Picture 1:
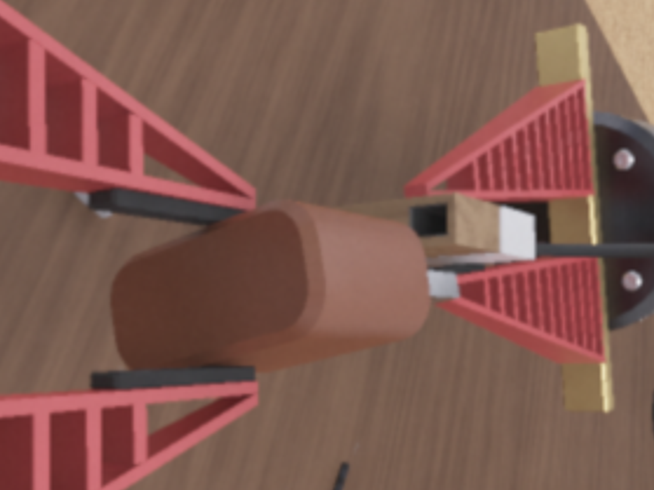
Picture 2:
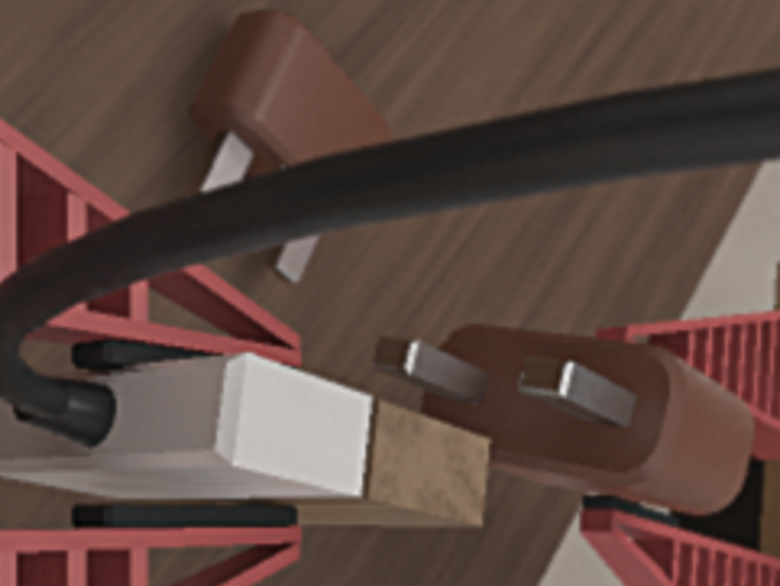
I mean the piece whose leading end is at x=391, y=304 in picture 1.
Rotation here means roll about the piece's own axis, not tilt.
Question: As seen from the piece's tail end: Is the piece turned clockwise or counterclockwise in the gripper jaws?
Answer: counterclockwise
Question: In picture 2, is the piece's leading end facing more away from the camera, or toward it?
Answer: toward
